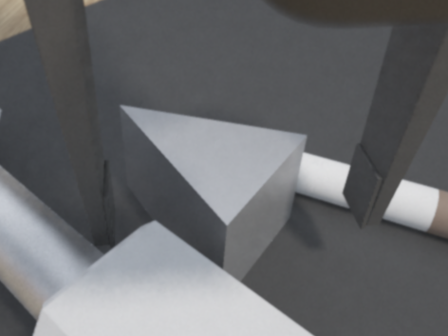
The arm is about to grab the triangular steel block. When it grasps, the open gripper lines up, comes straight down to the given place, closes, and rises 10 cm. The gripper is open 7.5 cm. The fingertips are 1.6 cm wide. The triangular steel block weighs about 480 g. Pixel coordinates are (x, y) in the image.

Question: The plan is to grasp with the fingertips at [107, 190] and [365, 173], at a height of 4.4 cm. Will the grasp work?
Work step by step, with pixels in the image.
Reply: Way in: clear.
Between the pads: nothing. They close 0.4 cm short of it.
Answer: No
